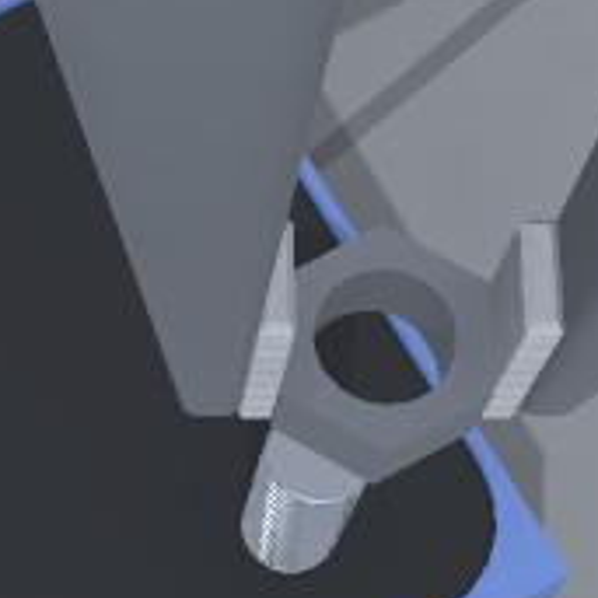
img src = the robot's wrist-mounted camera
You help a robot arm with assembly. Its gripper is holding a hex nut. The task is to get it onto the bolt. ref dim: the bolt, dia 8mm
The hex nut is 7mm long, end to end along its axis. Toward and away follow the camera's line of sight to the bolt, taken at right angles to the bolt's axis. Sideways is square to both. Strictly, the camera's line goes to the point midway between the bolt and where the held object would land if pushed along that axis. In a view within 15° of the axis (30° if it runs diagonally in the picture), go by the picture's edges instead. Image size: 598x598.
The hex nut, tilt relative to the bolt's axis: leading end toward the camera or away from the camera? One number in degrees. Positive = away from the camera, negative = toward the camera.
-1
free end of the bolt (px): (321, 451)
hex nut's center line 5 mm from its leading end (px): (381, 347)
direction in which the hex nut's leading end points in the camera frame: [0.00, 0.26, 0.97]
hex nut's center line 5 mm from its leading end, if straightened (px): (381, 348)
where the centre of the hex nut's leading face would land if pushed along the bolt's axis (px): (335, 451)
